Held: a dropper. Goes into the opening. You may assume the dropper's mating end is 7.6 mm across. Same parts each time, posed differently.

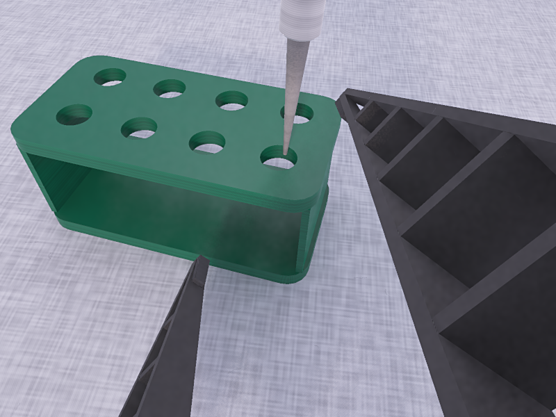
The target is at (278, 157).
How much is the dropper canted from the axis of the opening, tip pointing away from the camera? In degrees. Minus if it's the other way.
-1
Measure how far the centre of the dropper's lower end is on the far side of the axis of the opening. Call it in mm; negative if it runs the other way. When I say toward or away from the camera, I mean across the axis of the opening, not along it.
2
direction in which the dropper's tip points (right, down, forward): [-0.08, 0.66, 0.75]

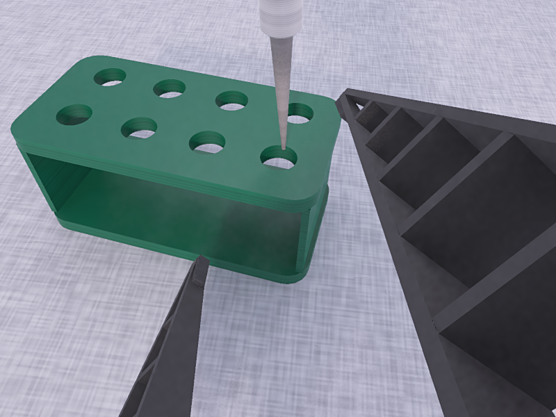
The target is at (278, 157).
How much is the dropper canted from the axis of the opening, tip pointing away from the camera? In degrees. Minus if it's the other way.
2
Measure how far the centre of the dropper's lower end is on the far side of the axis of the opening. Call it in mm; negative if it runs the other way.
4
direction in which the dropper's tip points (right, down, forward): [0.02, 0.64, 0.77]

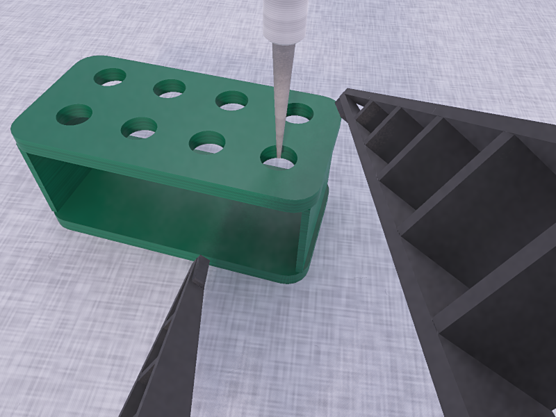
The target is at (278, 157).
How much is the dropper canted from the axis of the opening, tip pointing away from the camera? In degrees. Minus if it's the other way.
0
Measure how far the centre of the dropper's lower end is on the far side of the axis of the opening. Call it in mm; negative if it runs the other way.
0
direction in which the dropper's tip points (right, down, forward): [-0.03, 0.66, 0.75]

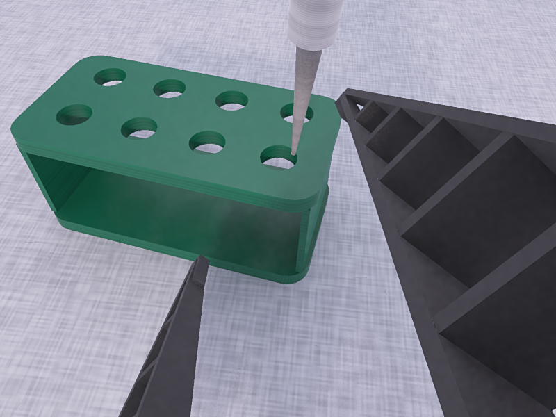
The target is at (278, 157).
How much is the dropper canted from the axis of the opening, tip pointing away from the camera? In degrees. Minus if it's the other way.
10
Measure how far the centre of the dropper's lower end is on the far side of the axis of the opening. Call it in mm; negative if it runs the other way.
-9
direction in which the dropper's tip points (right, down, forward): [-0.06, 0.51, 0.86]

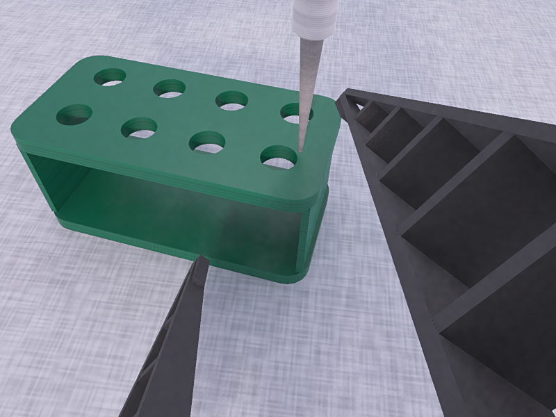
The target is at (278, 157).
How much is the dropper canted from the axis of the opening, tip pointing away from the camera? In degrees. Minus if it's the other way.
2
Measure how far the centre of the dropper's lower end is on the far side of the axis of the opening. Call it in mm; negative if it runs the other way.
2
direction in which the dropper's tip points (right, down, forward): [-0.04, 0.63, 0.78]

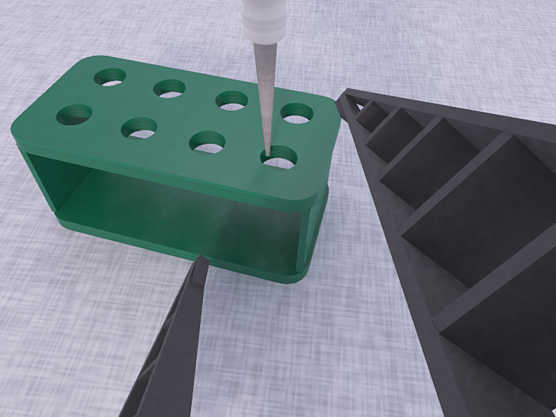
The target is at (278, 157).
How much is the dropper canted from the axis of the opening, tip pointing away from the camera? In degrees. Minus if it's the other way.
2
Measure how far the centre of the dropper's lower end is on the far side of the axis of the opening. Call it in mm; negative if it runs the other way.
-1
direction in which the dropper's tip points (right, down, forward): [0.00, 0.62, 0.78]

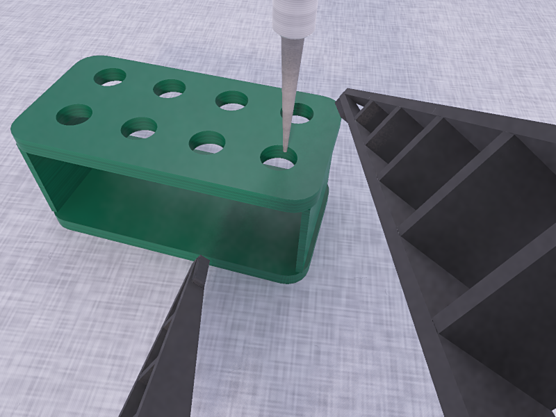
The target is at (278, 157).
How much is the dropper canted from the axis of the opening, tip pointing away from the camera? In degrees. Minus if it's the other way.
1
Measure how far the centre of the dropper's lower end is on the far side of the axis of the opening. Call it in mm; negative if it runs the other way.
2
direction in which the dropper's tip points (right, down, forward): [-0.04, 0.64, 0.77]

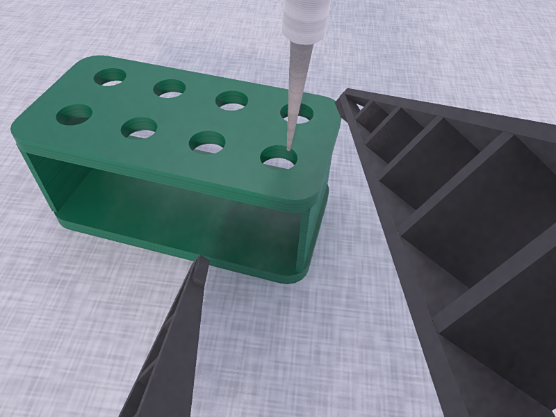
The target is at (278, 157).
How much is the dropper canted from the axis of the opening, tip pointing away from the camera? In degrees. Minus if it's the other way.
5
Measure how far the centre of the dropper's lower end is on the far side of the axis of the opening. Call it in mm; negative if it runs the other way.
2
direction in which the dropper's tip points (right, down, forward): [-0.07, 0.59, 0.81]
